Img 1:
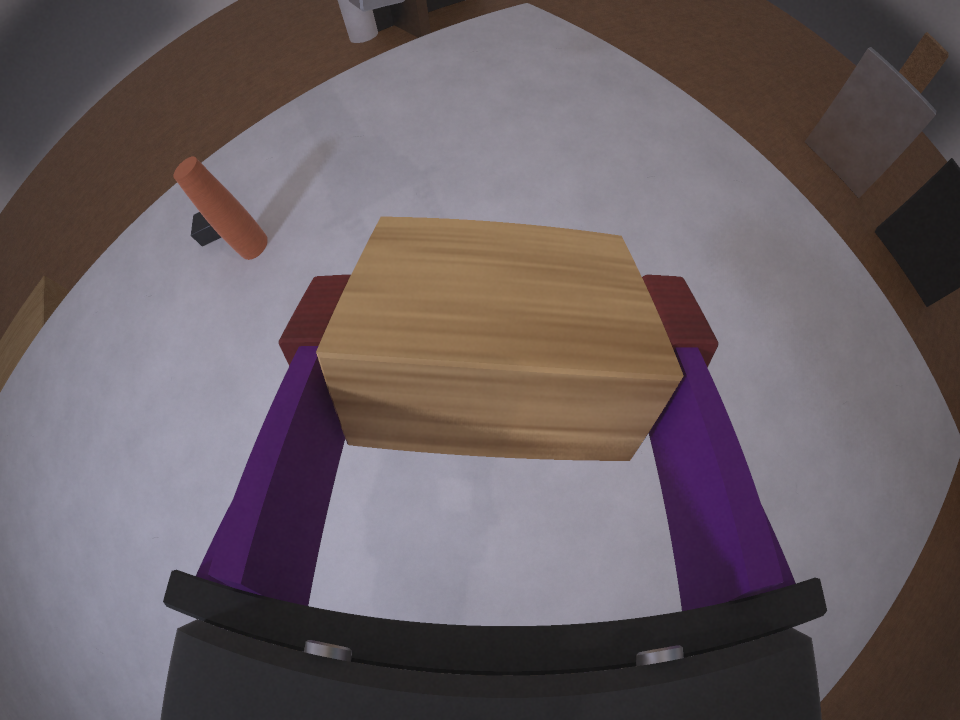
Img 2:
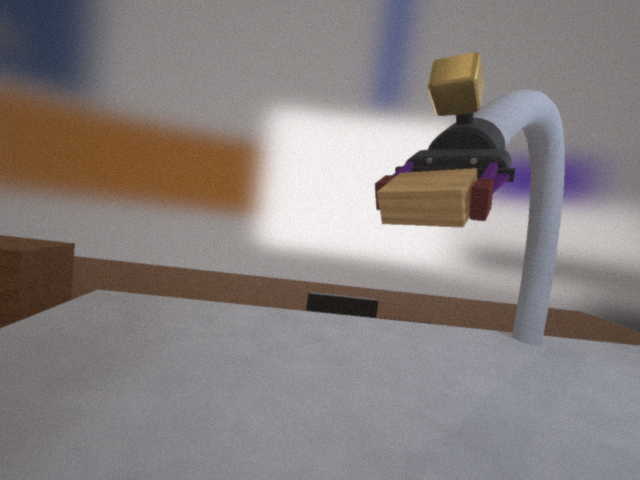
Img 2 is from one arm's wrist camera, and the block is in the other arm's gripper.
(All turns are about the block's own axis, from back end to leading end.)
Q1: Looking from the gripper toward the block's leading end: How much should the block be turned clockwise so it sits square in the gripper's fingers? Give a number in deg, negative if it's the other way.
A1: -5
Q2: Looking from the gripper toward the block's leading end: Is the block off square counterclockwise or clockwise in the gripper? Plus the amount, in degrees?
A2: Clockwise, 5 degrees
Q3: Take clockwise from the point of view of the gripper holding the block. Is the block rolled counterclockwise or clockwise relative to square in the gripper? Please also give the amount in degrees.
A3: Clockwise, 5 degrees
